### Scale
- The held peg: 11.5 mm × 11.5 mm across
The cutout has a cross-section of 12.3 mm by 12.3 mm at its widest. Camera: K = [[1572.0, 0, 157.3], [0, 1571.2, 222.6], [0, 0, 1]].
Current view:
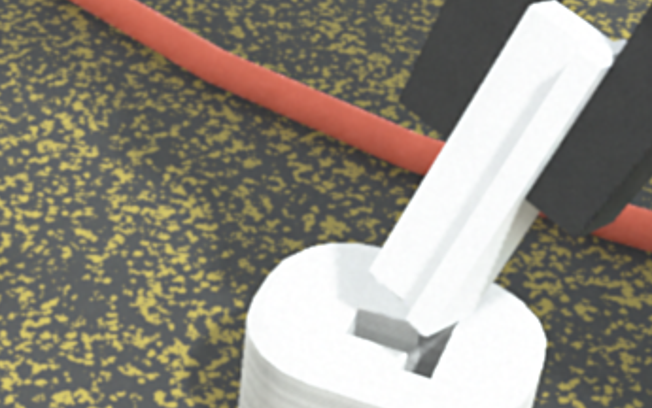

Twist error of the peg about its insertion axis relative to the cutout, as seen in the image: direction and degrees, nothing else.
clockwise 18°
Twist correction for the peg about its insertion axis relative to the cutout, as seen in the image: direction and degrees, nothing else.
counterclockwise 18°
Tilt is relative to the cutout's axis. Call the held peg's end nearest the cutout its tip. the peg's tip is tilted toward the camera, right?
yes
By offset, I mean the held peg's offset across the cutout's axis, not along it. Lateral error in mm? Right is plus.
0.9 mm
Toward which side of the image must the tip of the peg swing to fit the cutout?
Right
